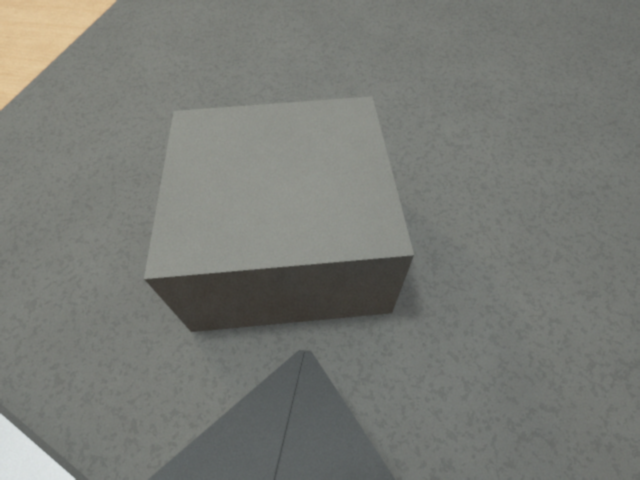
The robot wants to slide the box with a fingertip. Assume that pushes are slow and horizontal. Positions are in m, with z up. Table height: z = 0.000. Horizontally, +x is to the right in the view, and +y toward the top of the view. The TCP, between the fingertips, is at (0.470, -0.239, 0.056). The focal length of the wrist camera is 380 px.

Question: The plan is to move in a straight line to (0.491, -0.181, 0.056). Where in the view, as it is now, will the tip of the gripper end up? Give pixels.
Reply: (351, 236)

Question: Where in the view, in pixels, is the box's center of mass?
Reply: (283, 212)

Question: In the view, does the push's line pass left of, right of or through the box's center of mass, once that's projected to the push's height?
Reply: Right of it

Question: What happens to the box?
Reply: It slides, and turns counterclockwise by about 15° (seen from above).

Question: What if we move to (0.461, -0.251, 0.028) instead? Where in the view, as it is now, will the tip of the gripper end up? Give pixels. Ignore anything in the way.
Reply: (287, 399)

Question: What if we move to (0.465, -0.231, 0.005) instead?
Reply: (302, 366)

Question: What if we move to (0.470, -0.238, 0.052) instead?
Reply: (305, 353)

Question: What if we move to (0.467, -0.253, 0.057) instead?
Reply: (297, 388)

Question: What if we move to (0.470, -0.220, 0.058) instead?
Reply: (305, 308)

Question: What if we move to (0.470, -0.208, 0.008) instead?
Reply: (310, 323)

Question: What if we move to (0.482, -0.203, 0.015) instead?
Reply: (331, 310)

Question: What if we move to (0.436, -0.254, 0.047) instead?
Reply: (222, 396)
